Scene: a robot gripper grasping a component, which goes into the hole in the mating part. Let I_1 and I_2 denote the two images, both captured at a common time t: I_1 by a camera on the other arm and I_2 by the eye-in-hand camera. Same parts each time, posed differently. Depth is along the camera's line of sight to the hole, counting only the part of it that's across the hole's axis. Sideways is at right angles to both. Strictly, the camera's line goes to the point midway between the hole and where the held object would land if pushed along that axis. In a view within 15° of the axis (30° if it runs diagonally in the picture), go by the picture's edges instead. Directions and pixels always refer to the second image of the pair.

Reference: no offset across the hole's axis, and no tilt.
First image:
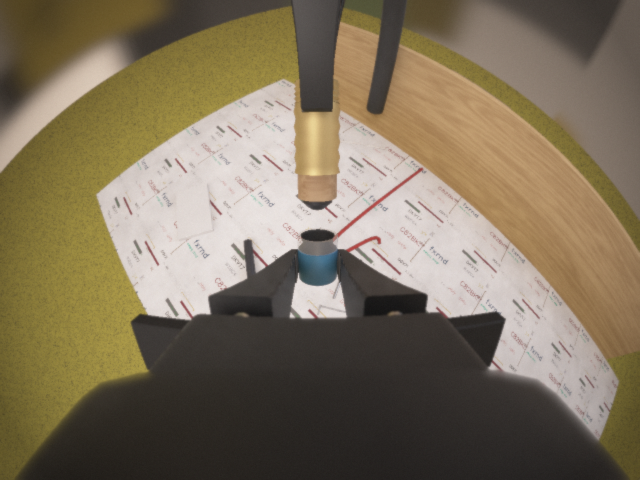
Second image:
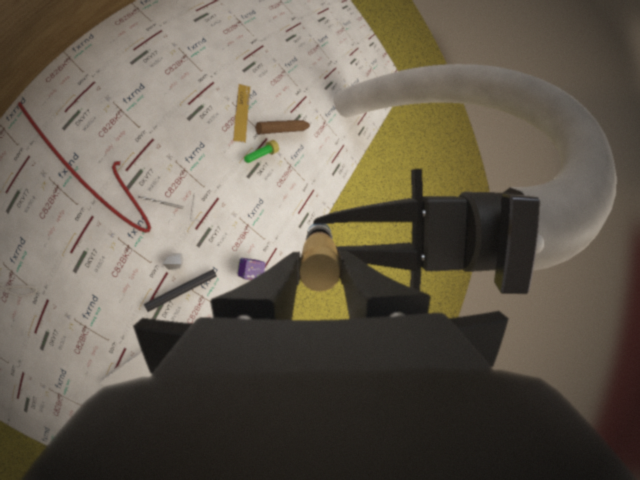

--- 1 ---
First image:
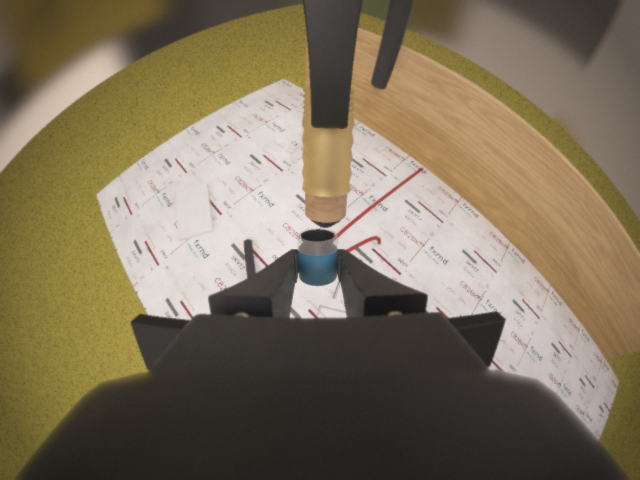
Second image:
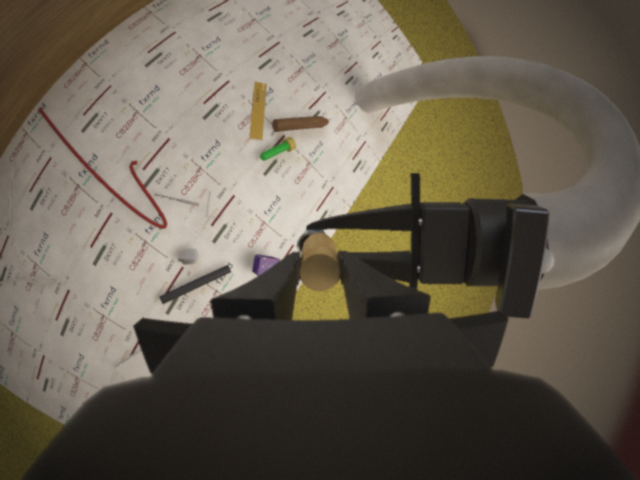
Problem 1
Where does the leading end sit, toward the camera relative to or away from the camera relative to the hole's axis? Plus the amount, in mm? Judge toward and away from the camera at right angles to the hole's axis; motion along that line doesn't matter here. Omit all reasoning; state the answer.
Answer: toward, 7.2 mm

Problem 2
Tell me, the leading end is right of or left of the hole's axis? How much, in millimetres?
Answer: right, 5.0 mm

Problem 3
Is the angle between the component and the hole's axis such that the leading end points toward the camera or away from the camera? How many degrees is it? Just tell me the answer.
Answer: away, 5°

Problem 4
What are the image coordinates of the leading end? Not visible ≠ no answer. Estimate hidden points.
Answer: (319, 243)

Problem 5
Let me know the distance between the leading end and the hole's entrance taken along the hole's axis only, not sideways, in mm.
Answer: 8.0 mm
